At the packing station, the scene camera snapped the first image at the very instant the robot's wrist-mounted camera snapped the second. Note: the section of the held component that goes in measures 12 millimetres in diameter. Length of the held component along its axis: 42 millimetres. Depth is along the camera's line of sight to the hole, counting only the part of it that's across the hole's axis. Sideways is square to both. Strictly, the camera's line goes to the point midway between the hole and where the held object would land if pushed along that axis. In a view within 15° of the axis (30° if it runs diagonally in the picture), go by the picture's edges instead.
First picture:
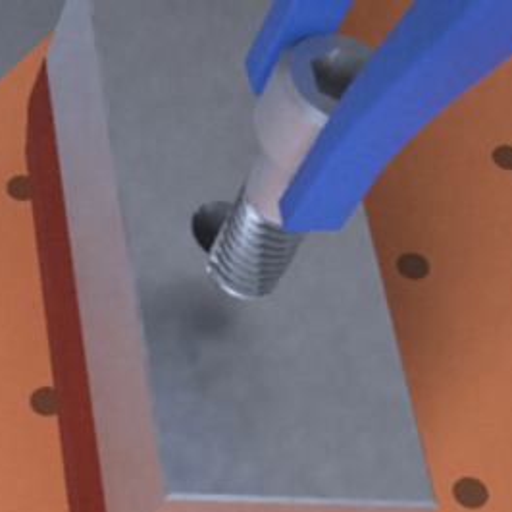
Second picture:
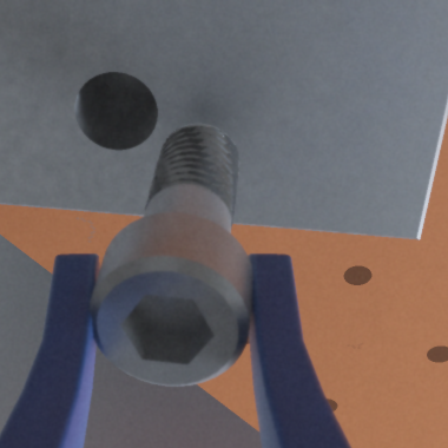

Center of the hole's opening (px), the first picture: (227,232)
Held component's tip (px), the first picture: (242,270)
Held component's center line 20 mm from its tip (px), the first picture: (288,186)
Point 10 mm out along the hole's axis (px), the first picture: (250,194)
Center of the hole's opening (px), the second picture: (116,111)
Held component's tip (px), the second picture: (199,158)
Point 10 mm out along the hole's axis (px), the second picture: (108,140)
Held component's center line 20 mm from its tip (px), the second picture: (186,230)
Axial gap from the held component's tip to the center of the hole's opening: 7.7 mm
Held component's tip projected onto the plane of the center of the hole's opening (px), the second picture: (202,136)
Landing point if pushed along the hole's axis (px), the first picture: (224,298)
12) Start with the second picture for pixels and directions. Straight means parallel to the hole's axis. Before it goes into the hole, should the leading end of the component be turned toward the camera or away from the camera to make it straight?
away
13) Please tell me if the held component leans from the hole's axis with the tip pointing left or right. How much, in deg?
1.9° right
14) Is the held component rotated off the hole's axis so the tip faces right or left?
Right
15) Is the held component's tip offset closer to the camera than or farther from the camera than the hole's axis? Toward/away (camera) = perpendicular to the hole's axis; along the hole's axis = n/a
Farther
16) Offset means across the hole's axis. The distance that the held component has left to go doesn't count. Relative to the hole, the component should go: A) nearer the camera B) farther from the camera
A
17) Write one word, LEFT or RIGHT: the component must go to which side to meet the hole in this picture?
LEFT
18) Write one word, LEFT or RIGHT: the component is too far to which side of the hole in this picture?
RIGHT
